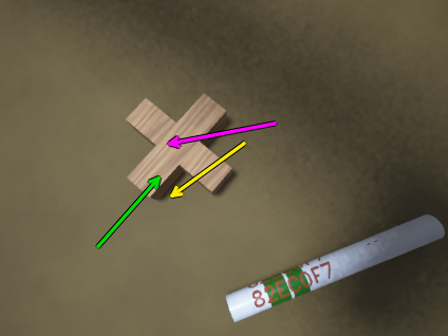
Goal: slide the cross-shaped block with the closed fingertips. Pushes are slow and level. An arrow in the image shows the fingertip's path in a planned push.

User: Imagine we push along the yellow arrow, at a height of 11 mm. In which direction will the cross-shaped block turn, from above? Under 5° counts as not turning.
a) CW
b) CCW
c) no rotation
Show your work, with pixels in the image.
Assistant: The push goes from [244, 143] to [172, 195].
In the image, it goes mostly left.
The center of mass is at [180, 148].
The push's line passes below the center of mass.
Pushing left, below the center of mass, turns it clockwise.
Answer: a
